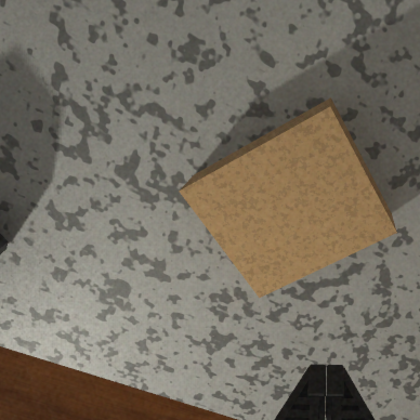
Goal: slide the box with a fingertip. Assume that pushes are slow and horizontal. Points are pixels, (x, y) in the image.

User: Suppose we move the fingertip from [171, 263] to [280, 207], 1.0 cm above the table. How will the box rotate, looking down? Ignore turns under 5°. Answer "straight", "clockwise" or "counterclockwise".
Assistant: straight
